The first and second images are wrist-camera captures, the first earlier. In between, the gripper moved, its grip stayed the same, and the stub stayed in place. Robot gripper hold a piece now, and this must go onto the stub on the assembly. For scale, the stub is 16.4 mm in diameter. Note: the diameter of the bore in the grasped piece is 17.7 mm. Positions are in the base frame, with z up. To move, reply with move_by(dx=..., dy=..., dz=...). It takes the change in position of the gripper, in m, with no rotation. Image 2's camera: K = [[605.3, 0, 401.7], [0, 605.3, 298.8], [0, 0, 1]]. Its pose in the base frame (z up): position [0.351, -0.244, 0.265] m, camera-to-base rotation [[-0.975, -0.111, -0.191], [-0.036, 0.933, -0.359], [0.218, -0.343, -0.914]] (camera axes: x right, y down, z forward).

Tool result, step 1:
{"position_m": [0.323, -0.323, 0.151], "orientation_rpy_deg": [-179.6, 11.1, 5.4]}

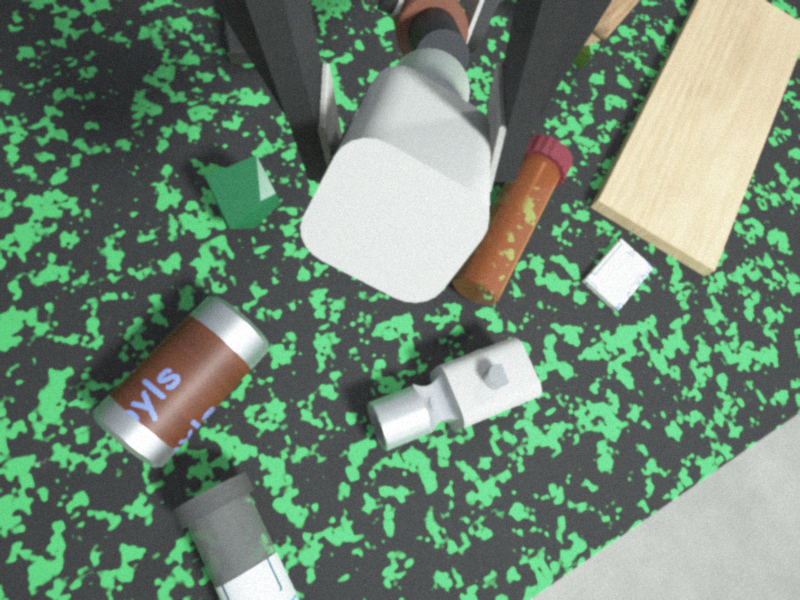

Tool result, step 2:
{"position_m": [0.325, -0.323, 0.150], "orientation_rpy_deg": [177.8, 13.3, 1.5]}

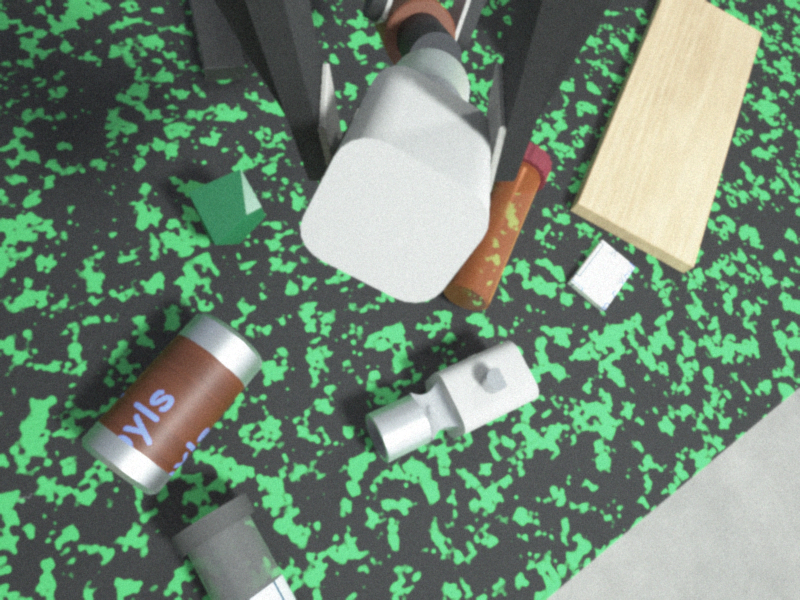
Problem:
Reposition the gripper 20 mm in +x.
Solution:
move_by(dx=0.020, dy=0.000, dz=0.000)

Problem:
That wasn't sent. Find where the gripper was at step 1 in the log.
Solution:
[0.323, -0.323, 0.151]

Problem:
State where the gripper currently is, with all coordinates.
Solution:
[0.325, -0.323, 0.150]
